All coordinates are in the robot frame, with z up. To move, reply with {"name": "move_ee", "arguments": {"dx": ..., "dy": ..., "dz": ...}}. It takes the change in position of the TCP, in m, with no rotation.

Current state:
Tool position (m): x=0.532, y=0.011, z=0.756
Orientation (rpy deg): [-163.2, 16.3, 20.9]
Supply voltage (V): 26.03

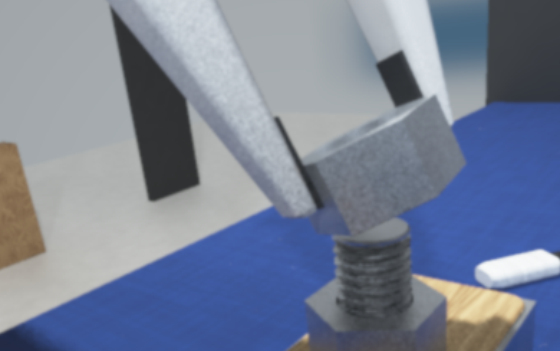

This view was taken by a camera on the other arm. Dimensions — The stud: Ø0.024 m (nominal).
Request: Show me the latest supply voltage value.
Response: 26.03 V
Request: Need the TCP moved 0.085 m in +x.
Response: {"name": "move_ee", "arguments": {"dx": 0.085, "dy": 0.000, "dz": 0.000}}
